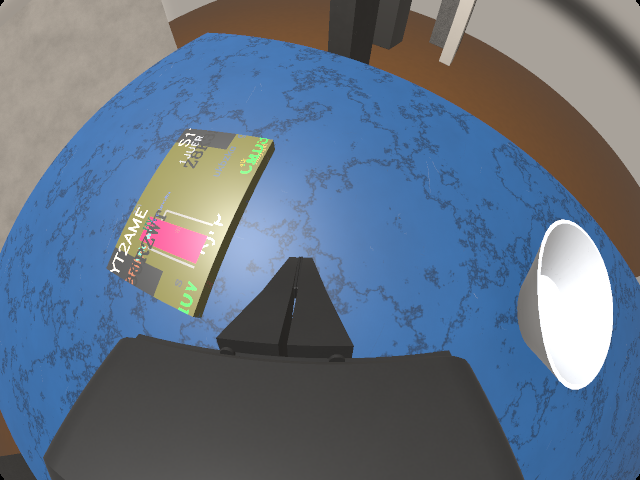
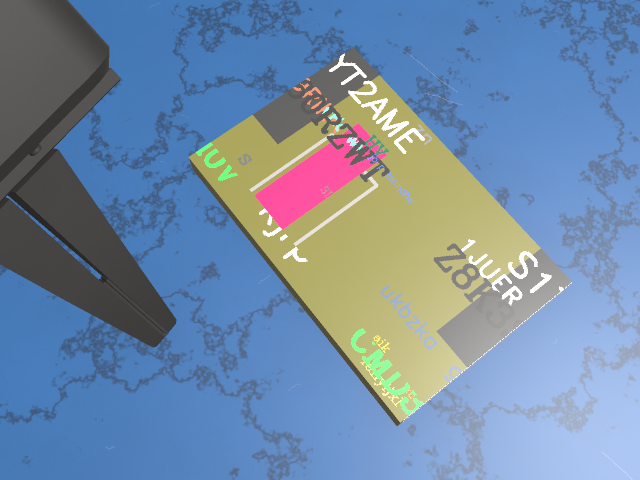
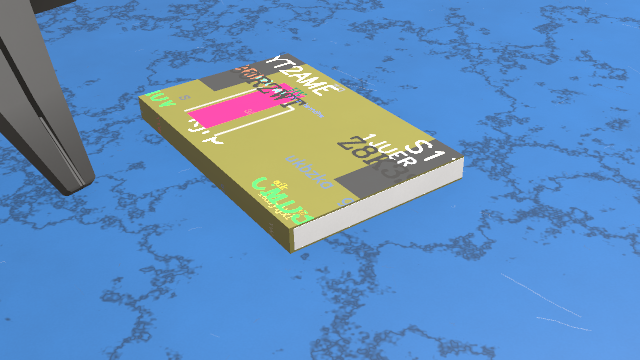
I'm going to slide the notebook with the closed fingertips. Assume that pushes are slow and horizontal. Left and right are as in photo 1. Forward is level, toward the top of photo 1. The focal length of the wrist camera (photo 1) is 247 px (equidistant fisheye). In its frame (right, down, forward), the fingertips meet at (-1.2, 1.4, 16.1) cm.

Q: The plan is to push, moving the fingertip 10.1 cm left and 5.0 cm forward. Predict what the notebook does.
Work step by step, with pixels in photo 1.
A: The push goes from (301, 261) to (180, 199).
In photo 1, it goes mostly left.
The center of mass is at (186, 204).
The push's line passes through the center of mass.
Pushing left, through the center of mass, slides it with almost no turn.
Answer: It slides along with almost no turn.

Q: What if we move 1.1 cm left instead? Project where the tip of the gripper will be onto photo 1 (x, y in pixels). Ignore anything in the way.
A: (284, 261)
